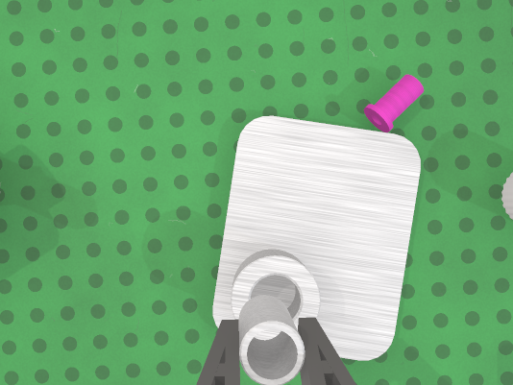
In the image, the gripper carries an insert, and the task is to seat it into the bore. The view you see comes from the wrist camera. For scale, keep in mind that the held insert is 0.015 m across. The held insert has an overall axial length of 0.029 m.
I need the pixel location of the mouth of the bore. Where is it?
x=275, y=300

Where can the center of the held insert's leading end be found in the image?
x=264, y=320

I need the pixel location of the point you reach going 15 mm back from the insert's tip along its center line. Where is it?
x=268, y=336

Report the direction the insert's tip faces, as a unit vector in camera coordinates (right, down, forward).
[0.00, -0.01, 1.00]

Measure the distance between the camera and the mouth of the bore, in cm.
15.8 cm

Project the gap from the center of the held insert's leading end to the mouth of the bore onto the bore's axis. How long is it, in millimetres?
Hard to tell from nearly end-on: about 12 to 29 mm. A side view would settle it.

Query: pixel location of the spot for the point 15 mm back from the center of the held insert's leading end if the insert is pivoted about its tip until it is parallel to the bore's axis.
x=266, y=336

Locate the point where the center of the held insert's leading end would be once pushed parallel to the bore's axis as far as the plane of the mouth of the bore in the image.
x=261, y=301

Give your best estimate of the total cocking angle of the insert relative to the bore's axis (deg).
1°
